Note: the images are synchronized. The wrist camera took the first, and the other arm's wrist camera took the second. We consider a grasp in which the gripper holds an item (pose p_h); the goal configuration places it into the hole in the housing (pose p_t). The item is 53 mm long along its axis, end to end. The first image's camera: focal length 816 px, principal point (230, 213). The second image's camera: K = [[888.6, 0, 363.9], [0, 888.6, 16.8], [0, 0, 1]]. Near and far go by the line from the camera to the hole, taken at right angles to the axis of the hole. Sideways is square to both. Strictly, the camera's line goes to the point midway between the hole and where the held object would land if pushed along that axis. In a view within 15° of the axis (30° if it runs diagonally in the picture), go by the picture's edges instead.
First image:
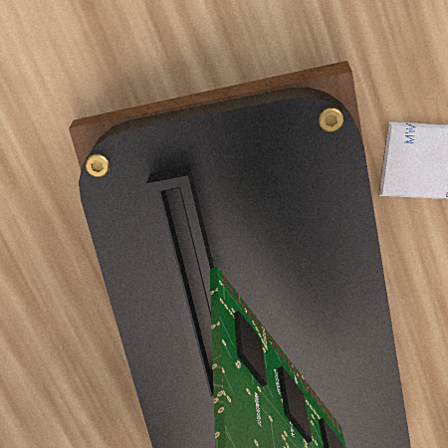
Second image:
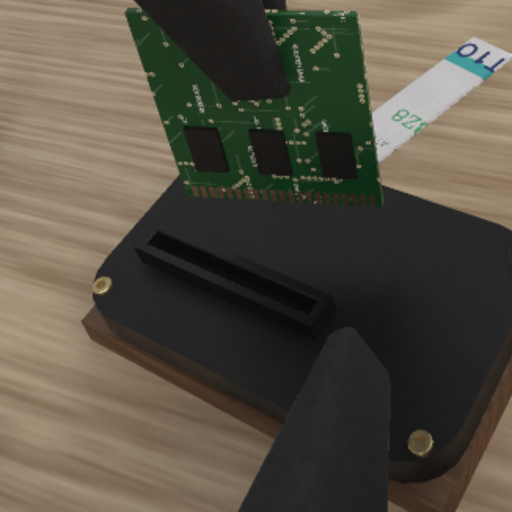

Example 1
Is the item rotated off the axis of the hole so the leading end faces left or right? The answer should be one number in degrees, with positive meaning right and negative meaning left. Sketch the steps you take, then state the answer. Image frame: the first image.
Leading end at (278, 351)
20 mm back along its center line: (289, 419)
If it were straight, that would be at (282, 413)
The difference has a component of 7.0 px right
At about 5.95 px/mm, that's 7.0 / 5.95 = 1.2 mm
Its tail end leans asin(1.2 / 20) = 3° that way, so its leading end points left
So: -3
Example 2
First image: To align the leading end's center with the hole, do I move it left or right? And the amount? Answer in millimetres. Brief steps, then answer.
Leading end at (278, 351), hole at (196, 297)
Gap along the axis ≈ 11.4 mm
Pushed straight in, it lands at (276, 322)
Its miss has a component of 81.1 px right
Scale that way ≈ 4.94 px/mm
Offset = 81.1 / 4.94 = 16.4 mm
So: Left, 16.4 mm
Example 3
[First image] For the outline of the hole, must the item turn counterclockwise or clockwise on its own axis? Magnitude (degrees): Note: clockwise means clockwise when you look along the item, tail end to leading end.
Clockwise, 22 degrees
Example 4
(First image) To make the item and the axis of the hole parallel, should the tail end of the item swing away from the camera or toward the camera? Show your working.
If it were straight, the item would be seen about 31° from end-on
It's seen about 35° from end-on
Its tail end leans 35 - 31 = 4° away from the camera, so its leading end points toward the camera
So: Toward
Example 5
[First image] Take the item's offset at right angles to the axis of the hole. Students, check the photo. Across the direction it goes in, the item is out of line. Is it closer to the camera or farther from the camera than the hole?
Farther
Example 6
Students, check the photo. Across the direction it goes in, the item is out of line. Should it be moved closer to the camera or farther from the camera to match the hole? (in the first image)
Closer
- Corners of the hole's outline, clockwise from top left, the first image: (160, 192), (179, 188), (228, 392), (211, 395)
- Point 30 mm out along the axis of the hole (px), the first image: (185, 378)
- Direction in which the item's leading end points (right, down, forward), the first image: [-0.04, -0.42, 0.91]
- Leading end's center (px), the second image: (283, 199)
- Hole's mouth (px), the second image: (227, 269)
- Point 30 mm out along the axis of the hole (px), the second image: (185, 181)
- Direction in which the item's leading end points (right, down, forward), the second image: [0.10, 0.78, 0.62]
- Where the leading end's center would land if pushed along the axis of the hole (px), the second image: (295, 231)
